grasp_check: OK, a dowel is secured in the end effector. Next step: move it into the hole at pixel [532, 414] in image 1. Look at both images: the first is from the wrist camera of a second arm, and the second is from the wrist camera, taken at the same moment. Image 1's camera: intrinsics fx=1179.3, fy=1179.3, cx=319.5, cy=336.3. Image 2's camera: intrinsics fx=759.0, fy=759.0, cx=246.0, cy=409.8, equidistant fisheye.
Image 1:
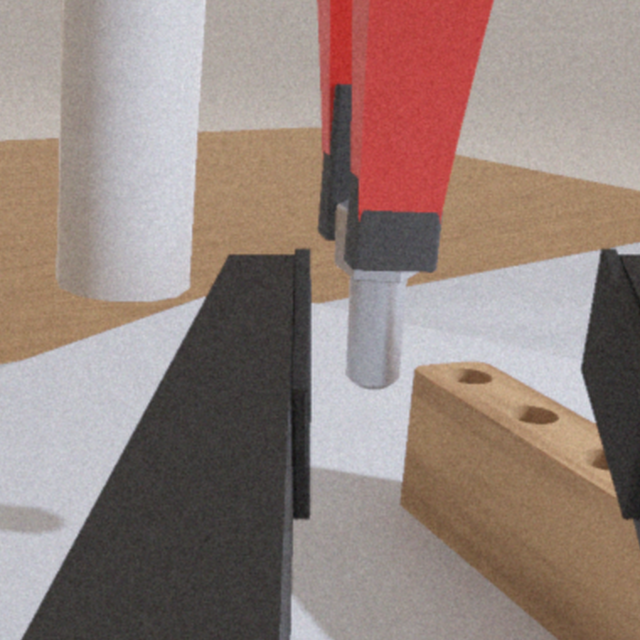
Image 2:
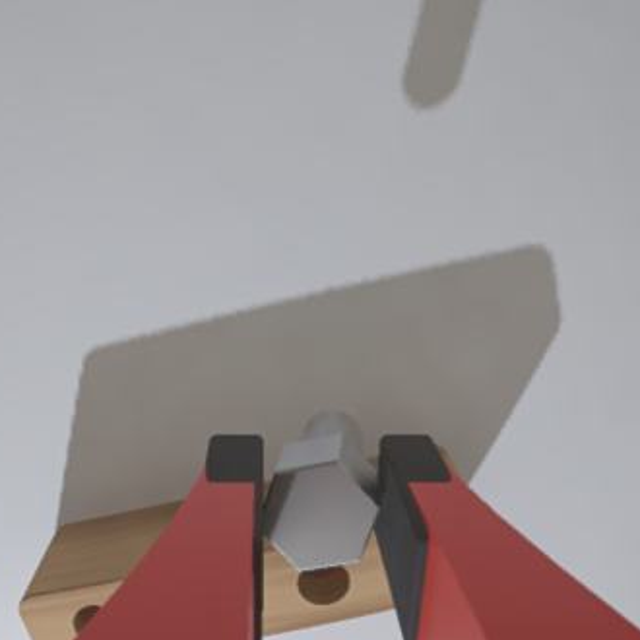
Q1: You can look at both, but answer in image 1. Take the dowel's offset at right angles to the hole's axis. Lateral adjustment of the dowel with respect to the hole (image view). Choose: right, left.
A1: Right

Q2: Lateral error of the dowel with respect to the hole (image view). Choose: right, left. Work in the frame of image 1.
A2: Left

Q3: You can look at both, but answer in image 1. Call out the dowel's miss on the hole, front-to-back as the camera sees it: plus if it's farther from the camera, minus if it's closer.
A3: -14.6 mm

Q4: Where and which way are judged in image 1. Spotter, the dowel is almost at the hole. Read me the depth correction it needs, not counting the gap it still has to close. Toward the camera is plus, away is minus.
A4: -14.6 mm

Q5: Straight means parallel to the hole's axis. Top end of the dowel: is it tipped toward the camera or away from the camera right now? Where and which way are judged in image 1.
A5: toward

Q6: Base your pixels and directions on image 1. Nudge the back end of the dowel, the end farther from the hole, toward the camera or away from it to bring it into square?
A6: Away from it
